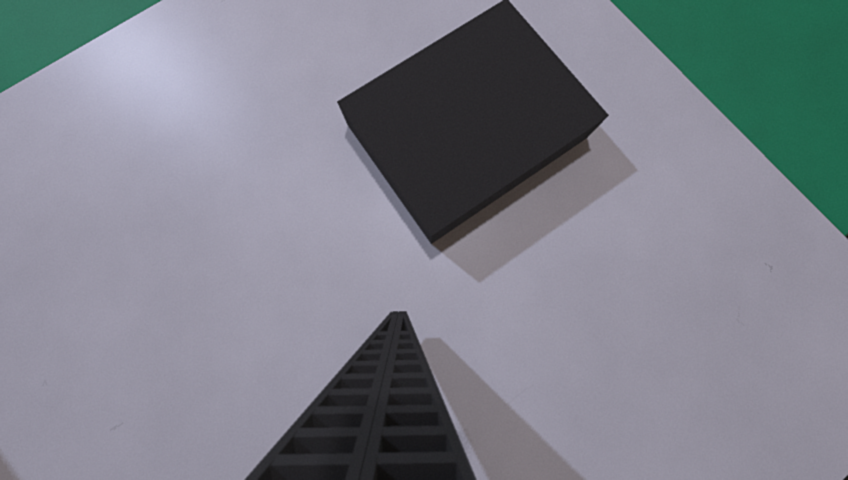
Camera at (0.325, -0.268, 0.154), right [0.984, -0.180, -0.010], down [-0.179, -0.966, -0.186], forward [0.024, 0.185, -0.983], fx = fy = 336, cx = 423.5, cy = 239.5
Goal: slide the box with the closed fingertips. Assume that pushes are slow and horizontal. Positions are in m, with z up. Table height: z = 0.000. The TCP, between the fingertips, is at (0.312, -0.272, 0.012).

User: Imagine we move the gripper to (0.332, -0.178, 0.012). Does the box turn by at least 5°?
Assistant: Yes.
